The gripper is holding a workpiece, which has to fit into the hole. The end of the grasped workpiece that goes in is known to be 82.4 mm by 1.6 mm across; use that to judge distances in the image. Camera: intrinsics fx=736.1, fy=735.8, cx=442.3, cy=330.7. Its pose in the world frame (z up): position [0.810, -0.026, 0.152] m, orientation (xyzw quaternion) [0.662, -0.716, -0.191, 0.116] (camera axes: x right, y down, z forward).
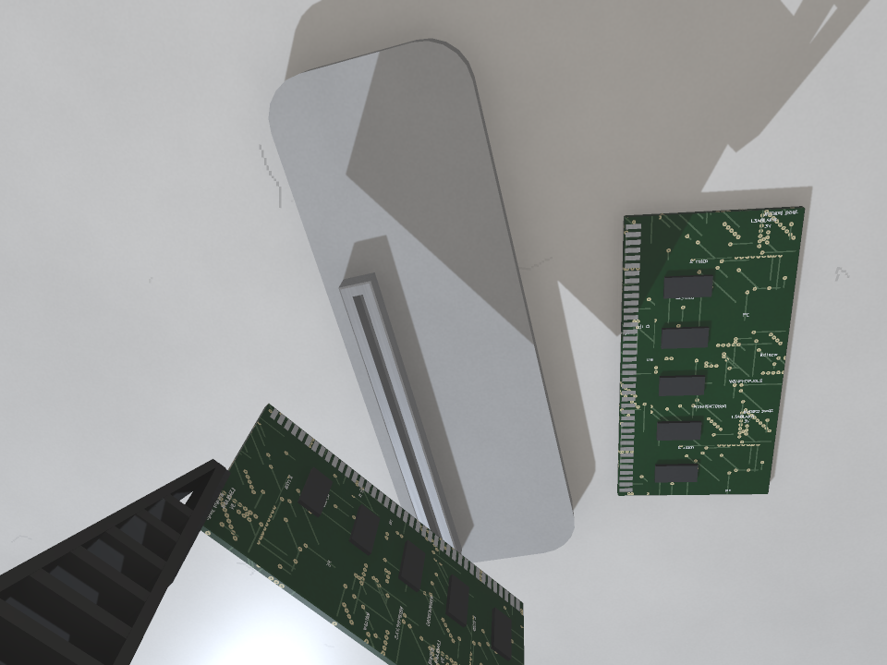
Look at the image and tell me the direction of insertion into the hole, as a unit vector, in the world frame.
[0.00, 0.00, -1.00]
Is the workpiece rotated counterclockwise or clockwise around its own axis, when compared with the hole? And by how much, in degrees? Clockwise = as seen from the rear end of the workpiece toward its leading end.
Counterclockwise, 33°
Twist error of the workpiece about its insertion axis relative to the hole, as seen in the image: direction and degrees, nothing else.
counterclockwise 33°
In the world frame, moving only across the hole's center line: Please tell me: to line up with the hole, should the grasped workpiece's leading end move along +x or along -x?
+x
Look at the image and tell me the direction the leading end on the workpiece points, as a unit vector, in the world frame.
[0.00, 0.00, -1.00]
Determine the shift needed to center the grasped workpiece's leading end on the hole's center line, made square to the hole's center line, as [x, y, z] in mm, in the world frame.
[6.7, 1.2, 0.0]
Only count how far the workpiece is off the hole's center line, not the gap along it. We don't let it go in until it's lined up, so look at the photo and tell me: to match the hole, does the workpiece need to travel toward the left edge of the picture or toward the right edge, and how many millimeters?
Toward the left edge, 3 mm
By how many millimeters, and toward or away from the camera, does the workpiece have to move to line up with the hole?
6 mm toward the camera.
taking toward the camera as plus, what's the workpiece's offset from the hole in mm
-6 mm
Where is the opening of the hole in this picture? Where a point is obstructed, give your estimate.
x=404, y=438
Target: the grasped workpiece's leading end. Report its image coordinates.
x=400, y=509
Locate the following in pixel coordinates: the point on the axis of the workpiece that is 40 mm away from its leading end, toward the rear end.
x=372, y=643
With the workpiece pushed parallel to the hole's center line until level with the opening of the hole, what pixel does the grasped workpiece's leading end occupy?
x=411, y=458
